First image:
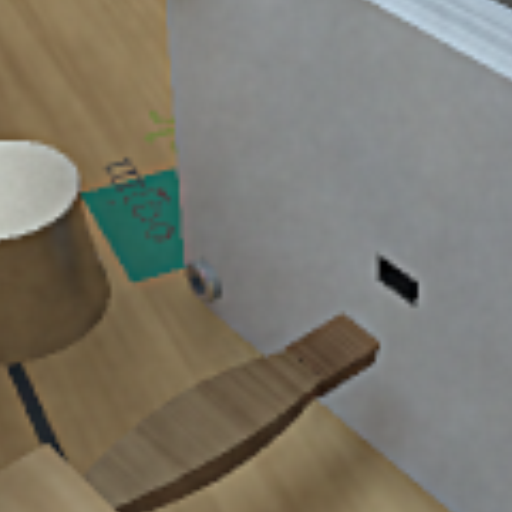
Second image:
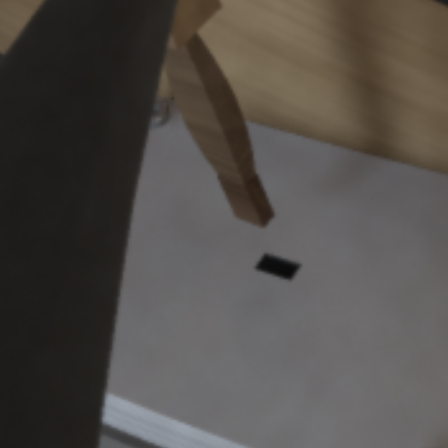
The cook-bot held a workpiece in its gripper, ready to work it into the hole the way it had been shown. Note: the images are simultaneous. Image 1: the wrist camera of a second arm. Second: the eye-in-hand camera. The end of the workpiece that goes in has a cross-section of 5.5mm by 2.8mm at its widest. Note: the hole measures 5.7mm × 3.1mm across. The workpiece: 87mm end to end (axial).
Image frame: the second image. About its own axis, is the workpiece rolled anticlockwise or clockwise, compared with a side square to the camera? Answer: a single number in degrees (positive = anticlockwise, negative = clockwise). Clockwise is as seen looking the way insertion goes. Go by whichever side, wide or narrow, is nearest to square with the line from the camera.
35
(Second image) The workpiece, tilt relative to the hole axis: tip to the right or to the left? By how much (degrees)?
9° right
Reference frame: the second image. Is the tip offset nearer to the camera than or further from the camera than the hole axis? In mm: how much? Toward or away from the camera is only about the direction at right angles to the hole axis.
3 mm further
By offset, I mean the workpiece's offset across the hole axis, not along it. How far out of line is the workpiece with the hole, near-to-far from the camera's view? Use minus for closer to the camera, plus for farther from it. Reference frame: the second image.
+3 mm
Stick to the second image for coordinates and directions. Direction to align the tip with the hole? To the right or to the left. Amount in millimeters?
2 mm right
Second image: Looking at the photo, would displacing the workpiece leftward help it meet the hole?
No
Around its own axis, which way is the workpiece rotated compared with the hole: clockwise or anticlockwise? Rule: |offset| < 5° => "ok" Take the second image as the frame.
clockwise
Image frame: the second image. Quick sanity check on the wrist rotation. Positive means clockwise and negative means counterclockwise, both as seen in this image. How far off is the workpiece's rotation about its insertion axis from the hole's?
9°
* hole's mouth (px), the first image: (396, 280)
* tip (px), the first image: (359, 337)
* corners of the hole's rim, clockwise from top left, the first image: (379, 256), (416, 283), (414, 305), (378, 278)
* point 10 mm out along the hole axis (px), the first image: (325, 320)
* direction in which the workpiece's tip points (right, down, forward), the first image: [0.70, -0.40, 0.59]
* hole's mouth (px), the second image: (277, 266)
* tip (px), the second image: (255, 216)
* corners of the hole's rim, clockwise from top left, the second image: (265, 254), (299, 265), (290, 279), (256, 268)
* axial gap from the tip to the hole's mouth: 8 mm
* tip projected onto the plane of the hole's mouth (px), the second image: (262, 255)
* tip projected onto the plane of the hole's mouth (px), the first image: (417, 304)
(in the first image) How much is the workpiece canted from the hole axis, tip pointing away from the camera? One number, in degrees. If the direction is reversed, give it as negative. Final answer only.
9
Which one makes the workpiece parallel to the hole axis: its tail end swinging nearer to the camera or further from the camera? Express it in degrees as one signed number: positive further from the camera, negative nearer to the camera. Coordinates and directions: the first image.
9
